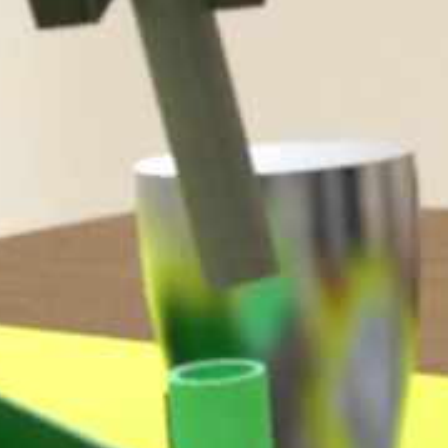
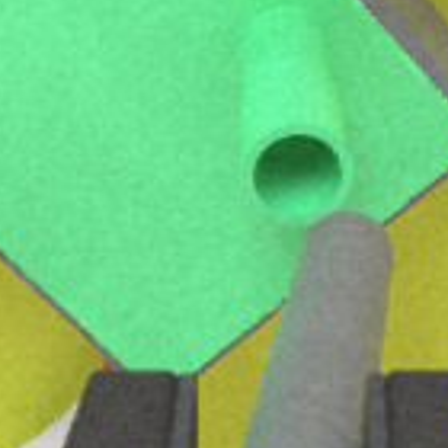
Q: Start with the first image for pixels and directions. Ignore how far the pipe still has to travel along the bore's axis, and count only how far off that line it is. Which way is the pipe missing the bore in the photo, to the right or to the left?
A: It's missing it to the right.
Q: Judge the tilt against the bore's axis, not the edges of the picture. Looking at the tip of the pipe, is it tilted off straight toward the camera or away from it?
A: Toward
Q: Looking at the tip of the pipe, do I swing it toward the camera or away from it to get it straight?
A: Away
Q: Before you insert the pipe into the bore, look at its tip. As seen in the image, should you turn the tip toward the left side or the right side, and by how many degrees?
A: The left side, 10 degrees
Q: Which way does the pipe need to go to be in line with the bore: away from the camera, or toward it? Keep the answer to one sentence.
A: It needs to go away from the camera.
